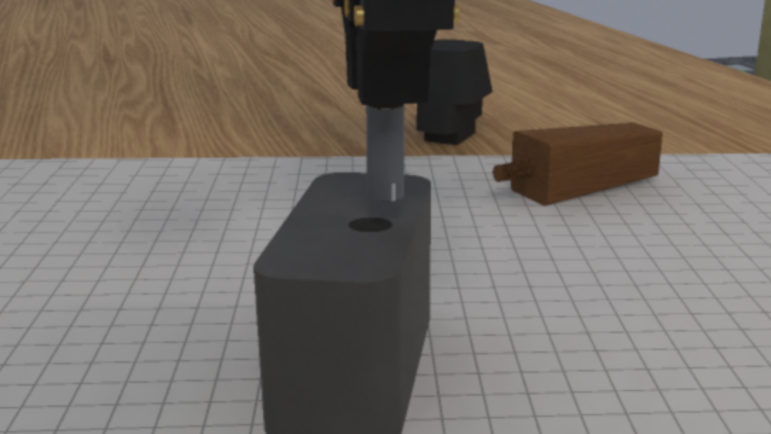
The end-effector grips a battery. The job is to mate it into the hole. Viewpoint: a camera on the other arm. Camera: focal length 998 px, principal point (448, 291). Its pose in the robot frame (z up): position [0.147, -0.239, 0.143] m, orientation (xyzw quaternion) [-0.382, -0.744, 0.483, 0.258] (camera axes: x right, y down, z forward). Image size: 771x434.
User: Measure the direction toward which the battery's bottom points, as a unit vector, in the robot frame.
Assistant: [-0.02, -0.03, -1.00]
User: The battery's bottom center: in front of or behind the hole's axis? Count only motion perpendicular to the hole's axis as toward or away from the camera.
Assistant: Behind
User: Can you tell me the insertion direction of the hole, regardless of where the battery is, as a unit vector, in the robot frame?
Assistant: [0.00, 0.00, -1.00]
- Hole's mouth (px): (370, 224)
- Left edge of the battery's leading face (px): (367, 196)
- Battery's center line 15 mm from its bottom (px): (385, 145)
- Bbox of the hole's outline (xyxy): [348, 217, 392, 232]
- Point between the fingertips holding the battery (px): (386, 93)
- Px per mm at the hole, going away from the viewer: 1.2
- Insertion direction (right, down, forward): [-0.02, 0.92, 0.40]
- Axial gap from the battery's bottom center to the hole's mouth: 0.007 m
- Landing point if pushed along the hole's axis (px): (385, 220)
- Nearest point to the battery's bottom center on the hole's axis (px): (369, 200)
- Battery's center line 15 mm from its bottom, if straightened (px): (385, 144)
